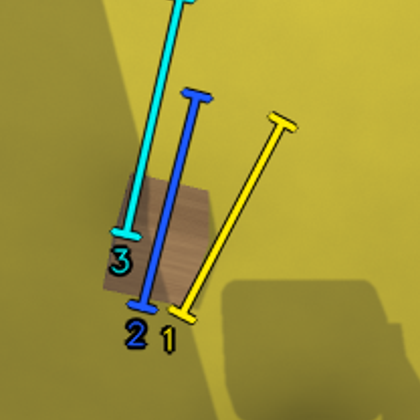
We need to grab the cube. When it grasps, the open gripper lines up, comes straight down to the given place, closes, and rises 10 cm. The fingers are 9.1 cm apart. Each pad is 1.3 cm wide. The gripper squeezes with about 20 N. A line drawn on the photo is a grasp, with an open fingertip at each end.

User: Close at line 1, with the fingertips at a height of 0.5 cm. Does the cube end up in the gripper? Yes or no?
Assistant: No
